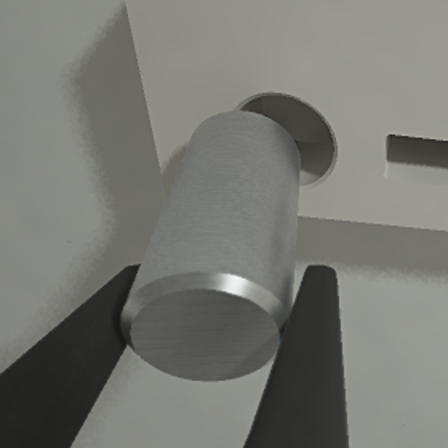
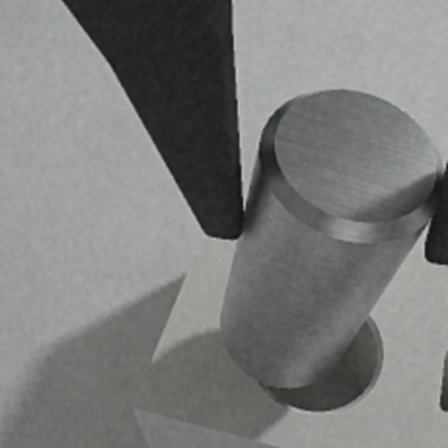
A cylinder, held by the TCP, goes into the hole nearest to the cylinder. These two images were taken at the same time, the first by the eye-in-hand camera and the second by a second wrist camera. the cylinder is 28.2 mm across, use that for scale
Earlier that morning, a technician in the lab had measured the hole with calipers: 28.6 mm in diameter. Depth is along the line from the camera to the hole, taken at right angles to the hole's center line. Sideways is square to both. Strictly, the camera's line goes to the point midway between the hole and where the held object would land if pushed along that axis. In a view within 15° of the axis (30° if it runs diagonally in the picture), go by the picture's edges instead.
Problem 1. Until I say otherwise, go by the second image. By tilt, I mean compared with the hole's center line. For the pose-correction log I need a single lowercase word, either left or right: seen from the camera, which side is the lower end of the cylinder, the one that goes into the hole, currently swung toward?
left

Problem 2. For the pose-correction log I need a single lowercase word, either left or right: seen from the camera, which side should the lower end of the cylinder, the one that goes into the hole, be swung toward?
right

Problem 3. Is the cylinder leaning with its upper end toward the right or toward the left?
Its upper end is leaning toward the right.

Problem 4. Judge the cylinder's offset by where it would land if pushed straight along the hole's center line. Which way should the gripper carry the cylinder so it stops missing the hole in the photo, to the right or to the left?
It should carry it to the right.

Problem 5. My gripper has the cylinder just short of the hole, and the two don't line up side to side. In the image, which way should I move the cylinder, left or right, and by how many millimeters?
Right, 8 mm

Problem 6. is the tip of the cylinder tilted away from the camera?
yes

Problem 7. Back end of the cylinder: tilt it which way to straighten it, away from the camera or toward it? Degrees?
Away from the camera, 3.7°

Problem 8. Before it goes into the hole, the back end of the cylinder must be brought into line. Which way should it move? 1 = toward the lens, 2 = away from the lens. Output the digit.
2

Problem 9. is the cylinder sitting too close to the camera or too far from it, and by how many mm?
too far from the camera, 1 mm

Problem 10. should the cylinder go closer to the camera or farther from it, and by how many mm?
closer to the camera, 1 mm

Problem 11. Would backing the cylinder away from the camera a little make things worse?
Yes
